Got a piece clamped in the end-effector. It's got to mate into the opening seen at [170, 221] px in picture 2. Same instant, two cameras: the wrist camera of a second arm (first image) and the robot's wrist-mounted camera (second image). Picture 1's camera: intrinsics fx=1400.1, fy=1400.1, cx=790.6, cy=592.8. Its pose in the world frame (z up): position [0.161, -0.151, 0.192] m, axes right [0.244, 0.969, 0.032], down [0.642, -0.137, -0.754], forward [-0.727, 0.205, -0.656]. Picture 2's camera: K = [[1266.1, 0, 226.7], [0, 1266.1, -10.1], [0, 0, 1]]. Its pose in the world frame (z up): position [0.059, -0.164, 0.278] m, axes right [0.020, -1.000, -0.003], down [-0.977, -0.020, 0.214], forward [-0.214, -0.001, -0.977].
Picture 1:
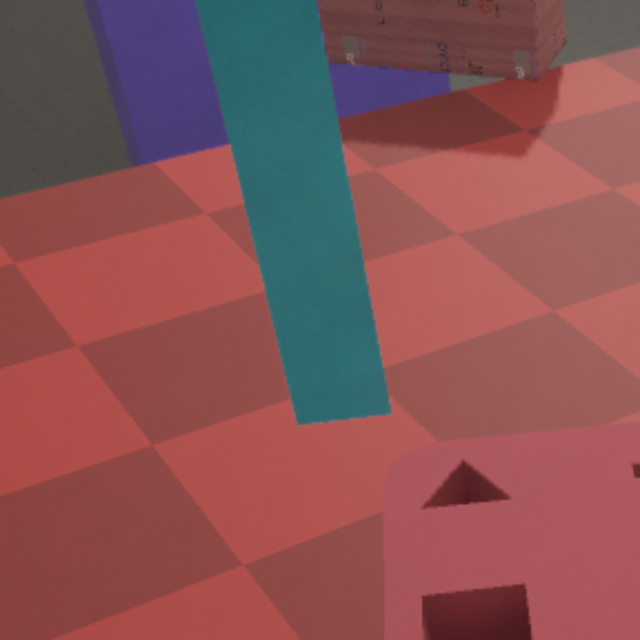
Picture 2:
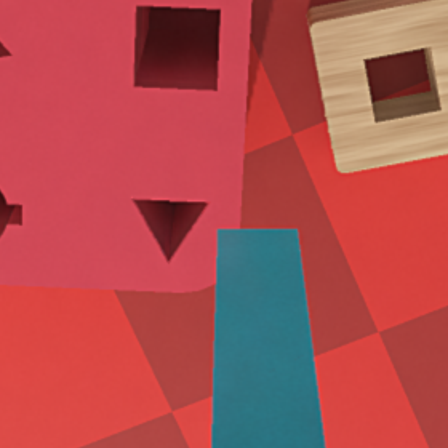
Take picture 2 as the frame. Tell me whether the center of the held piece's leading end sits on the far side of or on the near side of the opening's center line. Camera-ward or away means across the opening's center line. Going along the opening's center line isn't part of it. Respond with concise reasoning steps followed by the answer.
Picture 2: tip at (257, 250), opening at (170, 221)
Picture 1: tip at (344, 405), opening at (465, 488)
Let g be the gap along the axis, d the offset away from picture 2's camera, and s the offset to the right in picture 2
s ≈ 16.3 mm
In picture 2 it looks 3.3 mm out along the axis: 0.39 g + 0.92 d - 0.08 s = 3.3
In picture 1 it looks 15.2 mm out along the axis: 0.81 g + 0.59 d + 0.02 s = 15.2
Solving: g = 21.3 mm, d = -4.0 mm
Final answer: near side
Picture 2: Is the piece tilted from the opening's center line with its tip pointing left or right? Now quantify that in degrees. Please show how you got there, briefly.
Tip at (257, 250)
50 mm back along its center line: (264, 397)
If it were straight, that would be at (264, 400)
The difference has a component of 0.3 px left
At about 7.21 px/mm, that's 0.3 / 7.21 = 0.0 mm
Its tail end leans asin(0.0 / 50) = 0° that way
Final answer: 0°
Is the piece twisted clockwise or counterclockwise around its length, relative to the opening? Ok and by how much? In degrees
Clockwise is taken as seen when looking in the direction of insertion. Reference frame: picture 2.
counterclockwise, 3°
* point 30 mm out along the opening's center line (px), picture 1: (442, 334)
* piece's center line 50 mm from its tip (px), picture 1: (277, 89)
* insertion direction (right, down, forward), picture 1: [-0.03, 0.75, 0.66]
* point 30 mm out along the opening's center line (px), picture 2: (162, 290)
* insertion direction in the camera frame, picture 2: [0.00, -0.21, 0.98]
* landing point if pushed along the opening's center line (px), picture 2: (255, 205)
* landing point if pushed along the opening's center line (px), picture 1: (366, 513)
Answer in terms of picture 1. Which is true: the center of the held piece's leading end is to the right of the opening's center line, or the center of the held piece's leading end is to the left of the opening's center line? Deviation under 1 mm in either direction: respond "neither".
left
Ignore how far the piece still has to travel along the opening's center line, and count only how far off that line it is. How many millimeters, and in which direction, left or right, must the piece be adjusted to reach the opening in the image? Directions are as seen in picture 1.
16.6 mm, right
